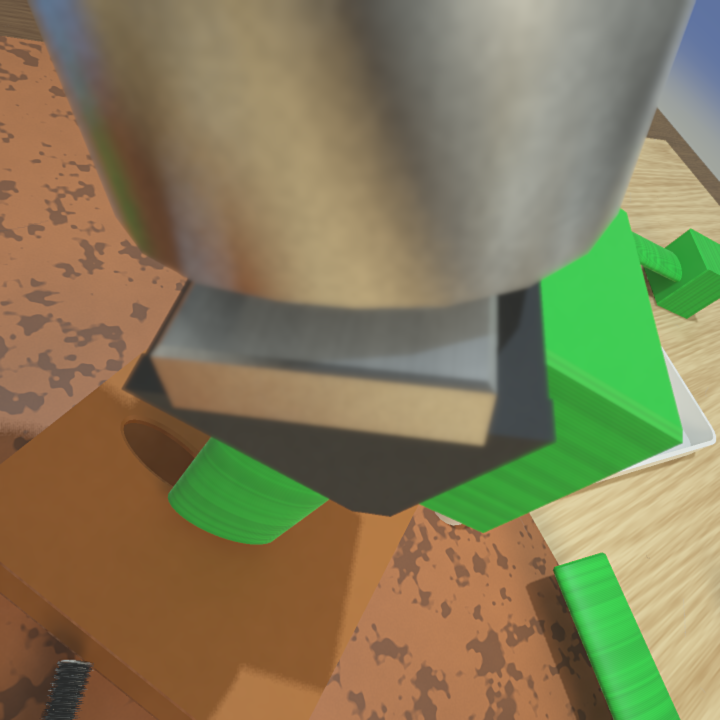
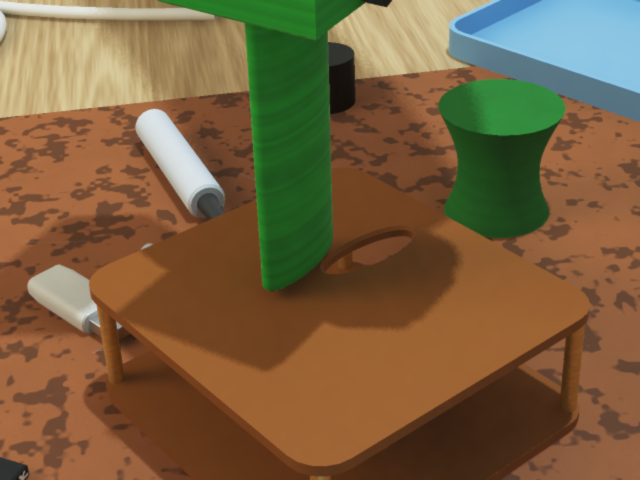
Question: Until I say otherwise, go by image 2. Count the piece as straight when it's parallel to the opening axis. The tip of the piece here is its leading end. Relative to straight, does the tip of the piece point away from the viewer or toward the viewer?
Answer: away
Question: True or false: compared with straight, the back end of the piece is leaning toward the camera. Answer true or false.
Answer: true
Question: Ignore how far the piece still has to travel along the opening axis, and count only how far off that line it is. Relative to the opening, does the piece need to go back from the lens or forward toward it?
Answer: Back from the lens, 10.2 mm.
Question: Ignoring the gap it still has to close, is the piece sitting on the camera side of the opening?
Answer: Yes
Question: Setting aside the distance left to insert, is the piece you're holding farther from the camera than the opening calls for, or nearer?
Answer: Nearer
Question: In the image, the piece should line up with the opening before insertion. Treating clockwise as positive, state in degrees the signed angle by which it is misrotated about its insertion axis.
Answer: -18.9°
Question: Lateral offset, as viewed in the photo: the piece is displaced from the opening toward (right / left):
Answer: Left
